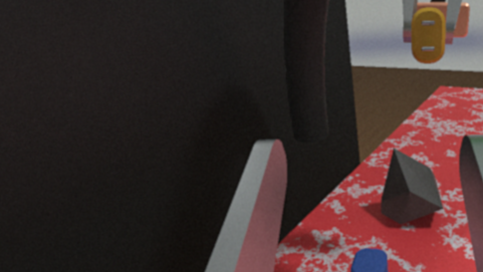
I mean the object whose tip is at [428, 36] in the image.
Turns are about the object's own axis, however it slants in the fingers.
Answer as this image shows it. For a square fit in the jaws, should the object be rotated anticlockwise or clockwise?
Clockwise
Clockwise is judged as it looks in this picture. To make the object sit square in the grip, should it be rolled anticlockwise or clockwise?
Clockwise
